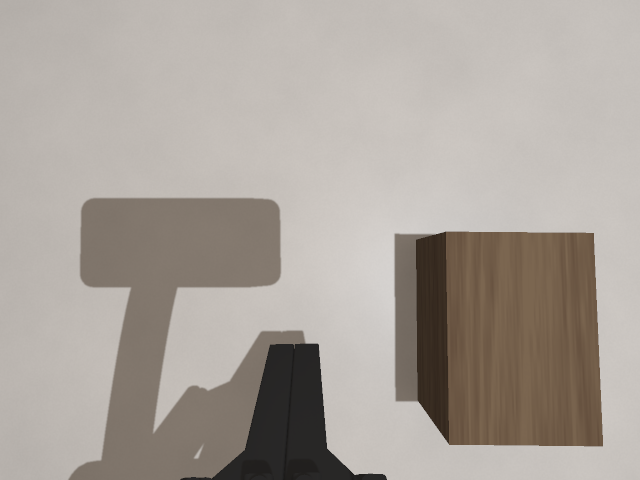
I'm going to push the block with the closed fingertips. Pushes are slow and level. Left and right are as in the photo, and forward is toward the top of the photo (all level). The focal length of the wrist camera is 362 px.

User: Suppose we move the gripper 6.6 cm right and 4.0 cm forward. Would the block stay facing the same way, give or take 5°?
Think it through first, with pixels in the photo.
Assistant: The push goes from [295, 358] to [478, 245].
In the photo, it goes mostly right.
The center of mass is at [494, 326].
The push's line passes above the center of mass.
Pushing right, above the center of mass, turns it clockwise.
Answer: No

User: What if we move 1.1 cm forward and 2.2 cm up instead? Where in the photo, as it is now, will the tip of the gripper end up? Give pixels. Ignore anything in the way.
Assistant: [290, 341]
